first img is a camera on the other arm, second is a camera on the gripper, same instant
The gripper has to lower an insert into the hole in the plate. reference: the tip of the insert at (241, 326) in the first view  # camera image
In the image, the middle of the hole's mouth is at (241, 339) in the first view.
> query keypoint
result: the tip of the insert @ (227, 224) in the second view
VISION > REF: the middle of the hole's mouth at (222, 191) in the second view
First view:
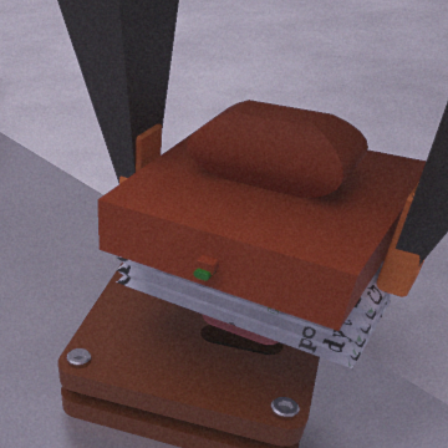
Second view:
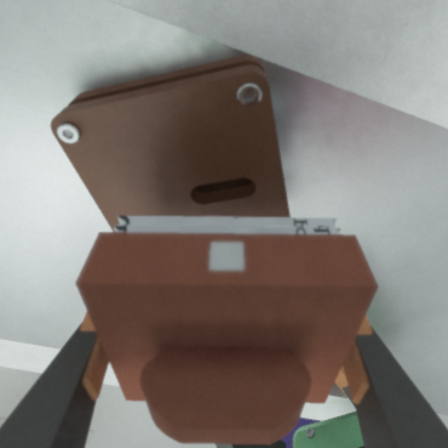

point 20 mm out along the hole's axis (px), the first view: (253, 274)
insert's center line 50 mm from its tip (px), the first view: (281, 113)
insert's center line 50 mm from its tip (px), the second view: (225, 436)
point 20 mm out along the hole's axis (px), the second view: (221, 239)
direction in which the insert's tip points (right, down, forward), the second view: [0.01, -0.55, 0.83]
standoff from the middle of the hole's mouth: 0.89 cm
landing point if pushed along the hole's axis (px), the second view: (227, 204)
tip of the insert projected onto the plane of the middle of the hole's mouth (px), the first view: (236, 353)
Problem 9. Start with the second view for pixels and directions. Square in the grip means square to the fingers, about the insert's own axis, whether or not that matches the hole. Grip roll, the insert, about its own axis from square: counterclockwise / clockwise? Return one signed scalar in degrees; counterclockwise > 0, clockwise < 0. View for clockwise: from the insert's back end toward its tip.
0
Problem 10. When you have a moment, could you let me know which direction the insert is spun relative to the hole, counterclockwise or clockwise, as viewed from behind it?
Clockwise
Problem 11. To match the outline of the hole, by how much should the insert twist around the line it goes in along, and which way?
Anticlockwise, 13°.
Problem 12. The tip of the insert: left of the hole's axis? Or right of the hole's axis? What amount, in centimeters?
right, 0.15 cm
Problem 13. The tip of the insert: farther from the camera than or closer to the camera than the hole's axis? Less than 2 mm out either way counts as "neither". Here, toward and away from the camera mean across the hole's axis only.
farther
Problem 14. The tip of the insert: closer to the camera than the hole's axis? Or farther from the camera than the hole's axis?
farther
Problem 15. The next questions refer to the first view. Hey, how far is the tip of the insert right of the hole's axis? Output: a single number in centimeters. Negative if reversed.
-0.04
